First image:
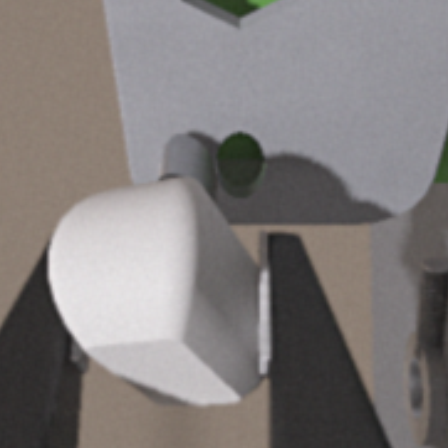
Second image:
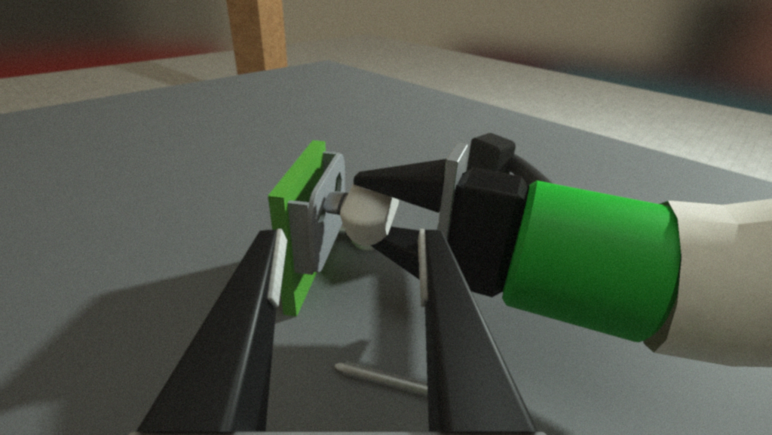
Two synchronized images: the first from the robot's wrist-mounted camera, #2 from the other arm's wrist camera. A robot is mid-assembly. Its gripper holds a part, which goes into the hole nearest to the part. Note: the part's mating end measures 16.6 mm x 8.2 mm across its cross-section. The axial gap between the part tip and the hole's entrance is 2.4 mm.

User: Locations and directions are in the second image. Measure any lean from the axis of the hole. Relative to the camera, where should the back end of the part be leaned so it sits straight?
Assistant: Away from the camera
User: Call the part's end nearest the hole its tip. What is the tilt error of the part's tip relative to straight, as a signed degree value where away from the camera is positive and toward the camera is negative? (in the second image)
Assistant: +9°
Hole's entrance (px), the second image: (321, 217)
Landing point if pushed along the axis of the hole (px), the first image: (192, 147)
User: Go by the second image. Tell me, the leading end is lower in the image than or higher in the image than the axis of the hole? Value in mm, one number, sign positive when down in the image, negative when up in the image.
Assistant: -10
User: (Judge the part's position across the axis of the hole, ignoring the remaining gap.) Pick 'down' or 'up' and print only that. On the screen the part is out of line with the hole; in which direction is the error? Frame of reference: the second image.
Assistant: up
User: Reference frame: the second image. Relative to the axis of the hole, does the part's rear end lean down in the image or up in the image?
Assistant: Down
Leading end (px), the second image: (327, 201)
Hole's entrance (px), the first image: (240, 166)
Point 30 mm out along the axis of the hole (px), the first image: (240, 298)
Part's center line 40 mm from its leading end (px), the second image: (389, 210)
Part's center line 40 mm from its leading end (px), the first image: (168, 368)
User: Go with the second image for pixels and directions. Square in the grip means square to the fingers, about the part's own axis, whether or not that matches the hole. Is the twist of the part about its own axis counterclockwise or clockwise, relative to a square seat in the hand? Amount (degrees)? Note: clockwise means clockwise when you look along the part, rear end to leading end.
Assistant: Counterclockwise, 20°
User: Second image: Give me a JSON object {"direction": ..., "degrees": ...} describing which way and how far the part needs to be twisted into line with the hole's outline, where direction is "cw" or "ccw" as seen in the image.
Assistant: {"direction": "cw", "degrees": 20}
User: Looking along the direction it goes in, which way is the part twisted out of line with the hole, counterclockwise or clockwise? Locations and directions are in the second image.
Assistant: It's twisted 20° counterclockwise out of line.
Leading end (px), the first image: (191, 156)
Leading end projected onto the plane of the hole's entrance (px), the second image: (323, 200)
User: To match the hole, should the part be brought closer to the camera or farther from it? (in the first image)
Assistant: Farther
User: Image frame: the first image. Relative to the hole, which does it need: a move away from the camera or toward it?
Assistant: away
